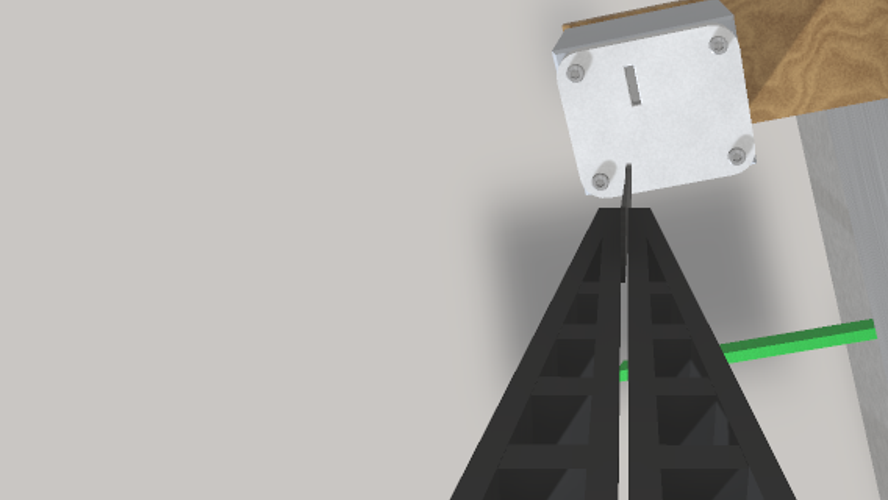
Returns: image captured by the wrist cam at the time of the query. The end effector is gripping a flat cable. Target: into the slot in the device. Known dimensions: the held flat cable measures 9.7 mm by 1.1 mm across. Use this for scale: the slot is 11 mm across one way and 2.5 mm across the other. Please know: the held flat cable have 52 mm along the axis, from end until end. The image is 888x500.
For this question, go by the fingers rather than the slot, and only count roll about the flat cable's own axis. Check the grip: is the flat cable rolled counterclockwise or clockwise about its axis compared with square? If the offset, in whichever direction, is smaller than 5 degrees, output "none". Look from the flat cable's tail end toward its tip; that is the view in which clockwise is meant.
none

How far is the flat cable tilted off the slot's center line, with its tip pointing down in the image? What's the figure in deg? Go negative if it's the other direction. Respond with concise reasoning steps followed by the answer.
Tip at [628, 187]
50 mm back along its center line: [623, 242]
If it were straight, that would be at [625, 327]
The difference has a component of 80.0 px up in the image
At about 6.82 px/mm, that's 80.0 / 6.82 = 11.7 mm
Its tail end leans asin(11.7 / 50) = 14° that way, so its tip points down in the image
Answer: +14

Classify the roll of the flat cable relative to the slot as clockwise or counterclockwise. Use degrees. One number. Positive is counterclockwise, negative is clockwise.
-12

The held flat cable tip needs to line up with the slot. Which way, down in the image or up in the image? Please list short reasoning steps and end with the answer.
Tip at [628, 187], slot at [633, 85]
Gap along the axis ≈ 54.0 mm
Pushed straight in, it lands at [630, 114]
Its miss has a component of 28.6 px down in the image
Scale that way ≈ 3.55 px/mm
Offset = 28.6 / 3.55 = 8.1 mm
Answer: up
